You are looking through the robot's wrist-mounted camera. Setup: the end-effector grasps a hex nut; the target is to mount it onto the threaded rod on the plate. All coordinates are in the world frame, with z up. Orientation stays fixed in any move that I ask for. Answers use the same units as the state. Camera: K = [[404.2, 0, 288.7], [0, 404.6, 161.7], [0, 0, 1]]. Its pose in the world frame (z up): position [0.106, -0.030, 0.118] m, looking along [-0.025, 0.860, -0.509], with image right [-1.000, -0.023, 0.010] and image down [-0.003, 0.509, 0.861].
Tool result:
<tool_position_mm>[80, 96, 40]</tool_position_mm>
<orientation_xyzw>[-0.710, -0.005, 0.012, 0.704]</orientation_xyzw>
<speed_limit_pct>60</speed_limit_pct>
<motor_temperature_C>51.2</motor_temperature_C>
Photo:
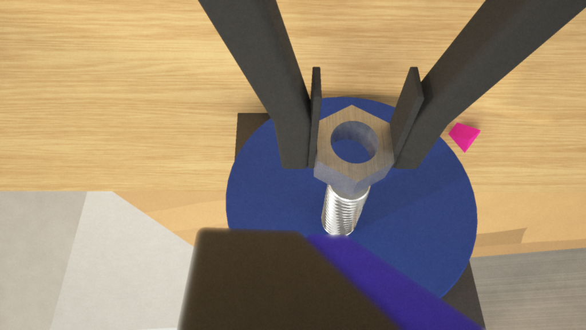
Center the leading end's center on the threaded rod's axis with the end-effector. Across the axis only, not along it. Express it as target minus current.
[0, 0, 7]
